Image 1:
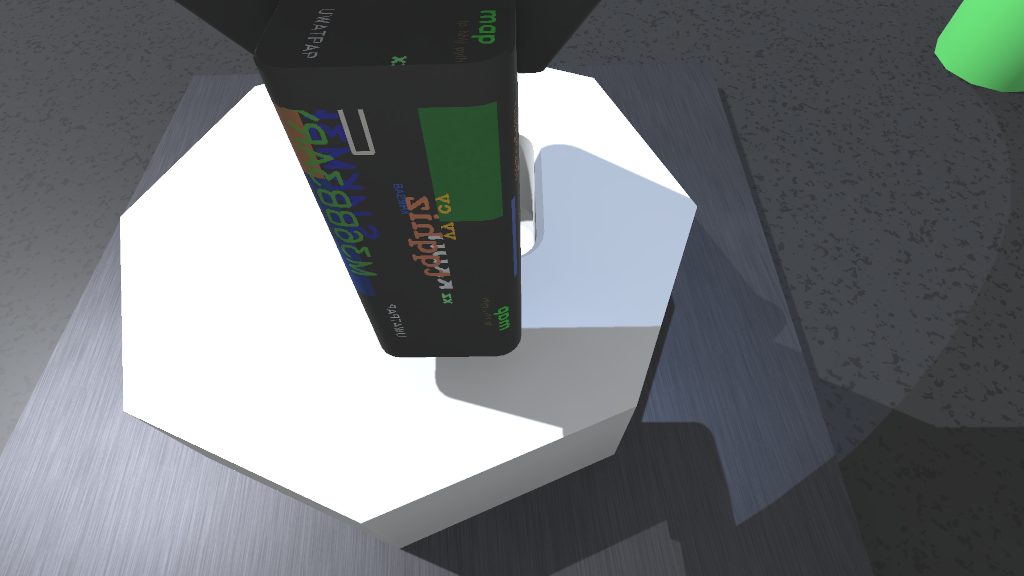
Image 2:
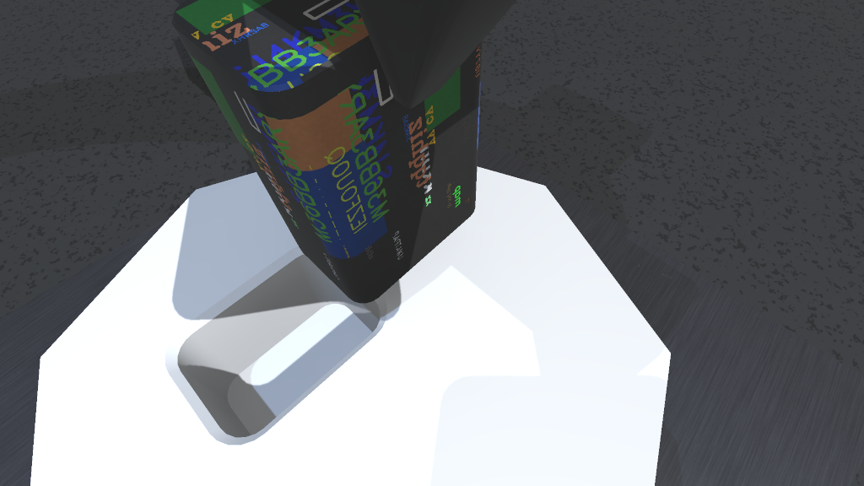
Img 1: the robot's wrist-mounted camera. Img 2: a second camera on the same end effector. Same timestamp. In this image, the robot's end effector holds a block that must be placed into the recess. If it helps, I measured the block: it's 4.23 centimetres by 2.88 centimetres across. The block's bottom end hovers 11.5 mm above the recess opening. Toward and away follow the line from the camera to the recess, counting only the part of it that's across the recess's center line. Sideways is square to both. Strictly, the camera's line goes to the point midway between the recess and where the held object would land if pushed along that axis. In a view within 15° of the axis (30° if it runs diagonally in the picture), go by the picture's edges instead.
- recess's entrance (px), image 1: (474, 186)
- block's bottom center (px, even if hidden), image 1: (455, 273)
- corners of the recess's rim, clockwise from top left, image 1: (422, 129), (533, 127), (537, 252), (406, 255)
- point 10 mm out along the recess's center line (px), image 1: (471, 158)
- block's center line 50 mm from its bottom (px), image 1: (416, 61)
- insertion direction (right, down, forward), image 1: [0.03, 0.54, 0.84]
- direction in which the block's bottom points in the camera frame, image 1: [0.03, 0.58, 0.81]
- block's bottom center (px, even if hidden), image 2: (388, 224)
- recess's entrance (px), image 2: (279, 330)
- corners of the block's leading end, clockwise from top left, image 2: (294, 242), (408, 154), (480, 206), (363, 309)
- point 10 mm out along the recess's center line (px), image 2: (266, 313)
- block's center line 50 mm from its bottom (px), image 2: (348, 55)
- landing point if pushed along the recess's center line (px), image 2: (392, 248)
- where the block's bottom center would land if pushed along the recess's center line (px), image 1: (461, 300)
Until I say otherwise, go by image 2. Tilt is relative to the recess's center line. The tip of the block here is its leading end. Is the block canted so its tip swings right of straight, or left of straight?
Right
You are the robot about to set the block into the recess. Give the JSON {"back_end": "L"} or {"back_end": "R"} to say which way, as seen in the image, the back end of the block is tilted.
{"back_end": "L"}
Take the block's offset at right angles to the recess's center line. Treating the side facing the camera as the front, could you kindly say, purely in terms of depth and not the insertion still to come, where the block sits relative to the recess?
Behind it
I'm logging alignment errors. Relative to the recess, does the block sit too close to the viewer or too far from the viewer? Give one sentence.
It sits too far from the viewer.
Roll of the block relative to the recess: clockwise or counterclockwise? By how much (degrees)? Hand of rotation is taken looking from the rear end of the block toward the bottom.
0°
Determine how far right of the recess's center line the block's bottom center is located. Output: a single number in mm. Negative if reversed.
35.3
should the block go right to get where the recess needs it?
no
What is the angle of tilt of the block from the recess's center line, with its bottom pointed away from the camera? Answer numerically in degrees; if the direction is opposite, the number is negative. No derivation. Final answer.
1
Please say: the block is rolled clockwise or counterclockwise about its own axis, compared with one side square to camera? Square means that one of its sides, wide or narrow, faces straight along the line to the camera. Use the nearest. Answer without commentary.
counterclockwise
